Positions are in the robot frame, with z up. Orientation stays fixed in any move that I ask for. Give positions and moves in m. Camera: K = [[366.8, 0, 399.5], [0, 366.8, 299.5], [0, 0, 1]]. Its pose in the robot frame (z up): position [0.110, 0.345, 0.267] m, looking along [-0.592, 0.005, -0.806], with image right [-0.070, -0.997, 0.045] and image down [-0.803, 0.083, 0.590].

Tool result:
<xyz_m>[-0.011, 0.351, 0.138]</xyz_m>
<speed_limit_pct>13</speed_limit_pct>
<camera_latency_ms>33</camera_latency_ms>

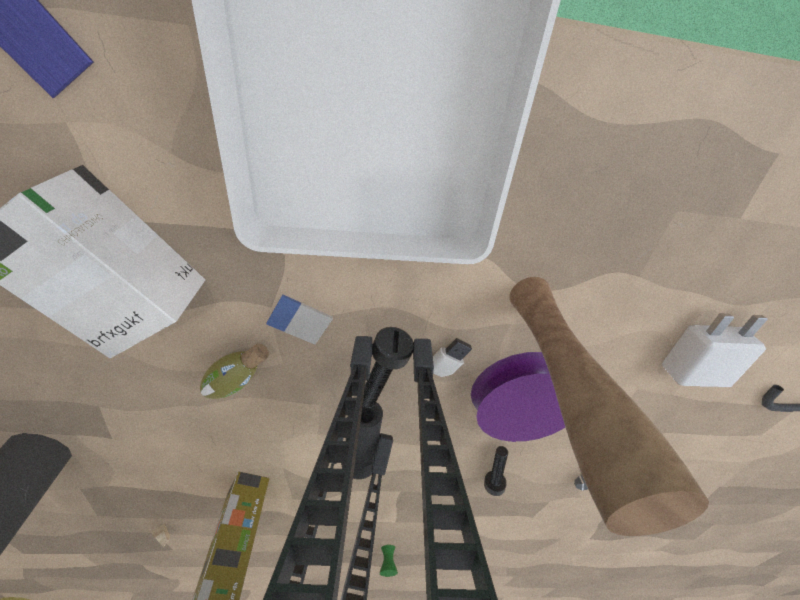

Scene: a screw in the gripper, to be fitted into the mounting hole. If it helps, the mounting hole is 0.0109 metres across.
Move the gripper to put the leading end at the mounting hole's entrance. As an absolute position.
[-0.016, 0.353, 0.142]
